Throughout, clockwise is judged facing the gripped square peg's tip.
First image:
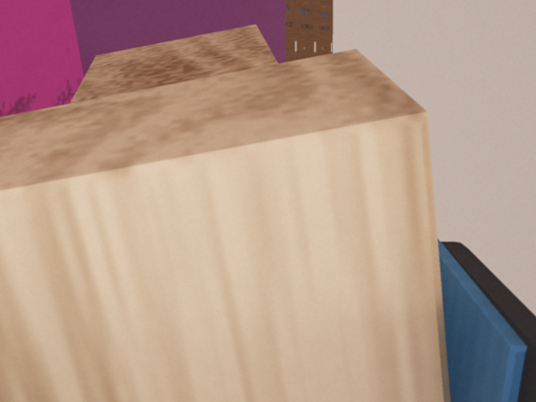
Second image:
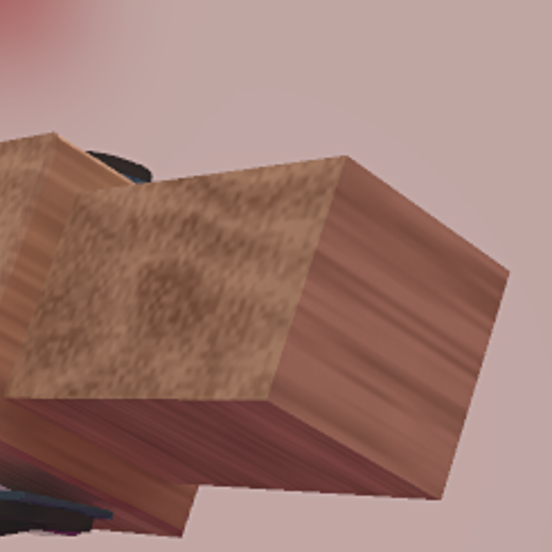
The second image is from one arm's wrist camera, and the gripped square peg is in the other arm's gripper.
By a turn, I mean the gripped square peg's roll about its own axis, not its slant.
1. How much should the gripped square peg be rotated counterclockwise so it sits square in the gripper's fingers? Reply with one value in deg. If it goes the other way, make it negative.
11

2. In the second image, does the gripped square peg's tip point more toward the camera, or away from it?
toward
